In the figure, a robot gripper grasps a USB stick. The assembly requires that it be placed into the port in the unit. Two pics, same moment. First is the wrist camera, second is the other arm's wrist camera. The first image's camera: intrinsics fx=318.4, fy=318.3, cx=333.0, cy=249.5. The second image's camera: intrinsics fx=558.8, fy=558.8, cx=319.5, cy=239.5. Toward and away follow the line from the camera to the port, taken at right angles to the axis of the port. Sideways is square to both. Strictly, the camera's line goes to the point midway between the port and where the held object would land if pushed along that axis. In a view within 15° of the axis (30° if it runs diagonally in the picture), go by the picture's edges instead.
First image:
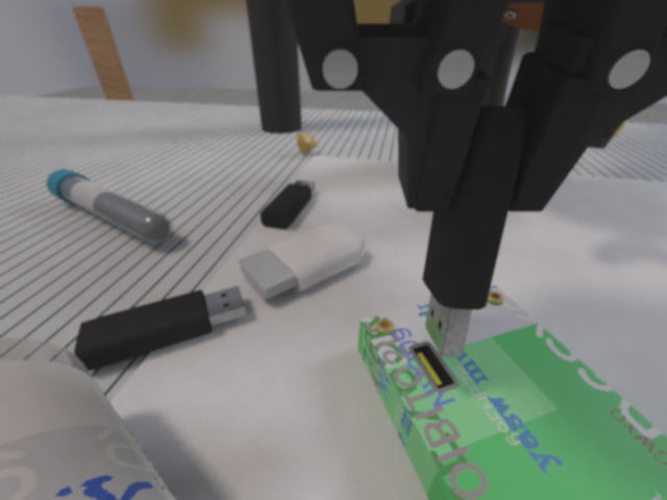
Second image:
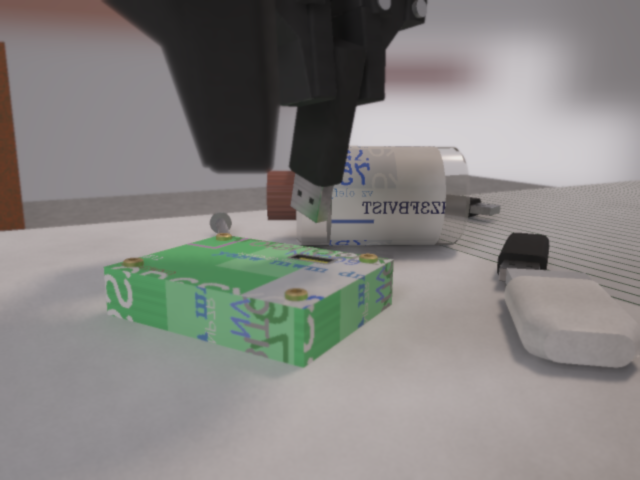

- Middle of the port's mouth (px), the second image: [312, 258]
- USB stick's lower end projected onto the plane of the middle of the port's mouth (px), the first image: [431, 375]
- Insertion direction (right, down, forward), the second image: [-0.01, 0.98, 0.22]
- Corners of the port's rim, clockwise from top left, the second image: [289, 257], [298, 254], [334, 259], [326, 263]
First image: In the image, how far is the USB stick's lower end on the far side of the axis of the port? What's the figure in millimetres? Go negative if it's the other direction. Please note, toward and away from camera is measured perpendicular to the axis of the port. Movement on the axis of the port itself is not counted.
-3.0
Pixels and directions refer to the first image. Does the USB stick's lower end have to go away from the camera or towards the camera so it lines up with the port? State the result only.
Away
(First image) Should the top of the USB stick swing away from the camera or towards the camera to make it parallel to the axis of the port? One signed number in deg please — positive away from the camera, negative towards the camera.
-17.3
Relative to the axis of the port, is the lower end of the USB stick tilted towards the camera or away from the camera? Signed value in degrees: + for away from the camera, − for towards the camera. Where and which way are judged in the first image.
-17.3
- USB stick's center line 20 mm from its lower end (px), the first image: [458, 258]
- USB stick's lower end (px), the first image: [441, 341]
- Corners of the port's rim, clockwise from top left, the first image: [412, 348], [427, 344], [455, 383], [438, 389]
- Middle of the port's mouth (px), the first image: [432, 365]
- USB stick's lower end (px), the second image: [308, 213]
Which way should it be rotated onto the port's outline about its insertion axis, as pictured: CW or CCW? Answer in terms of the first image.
CCW
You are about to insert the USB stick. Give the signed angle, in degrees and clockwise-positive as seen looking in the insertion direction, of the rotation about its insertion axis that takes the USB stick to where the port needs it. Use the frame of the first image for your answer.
-18.1°
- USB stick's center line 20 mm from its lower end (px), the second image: [319, 148]
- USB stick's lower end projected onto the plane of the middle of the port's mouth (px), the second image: [308, 256]
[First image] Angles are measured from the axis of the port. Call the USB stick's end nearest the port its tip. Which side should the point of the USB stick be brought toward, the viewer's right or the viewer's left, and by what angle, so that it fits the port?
The viewer's left, 4.4°
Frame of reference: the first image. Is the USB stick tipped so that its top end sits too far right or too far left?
left
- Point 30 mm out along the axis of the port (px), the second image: [312, 154]
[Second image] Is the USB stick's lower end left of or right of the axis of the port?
Left
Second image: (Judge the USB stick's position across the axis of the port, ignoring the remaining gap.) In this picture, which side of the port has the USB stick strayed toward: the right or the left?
It has strayed toward the left.
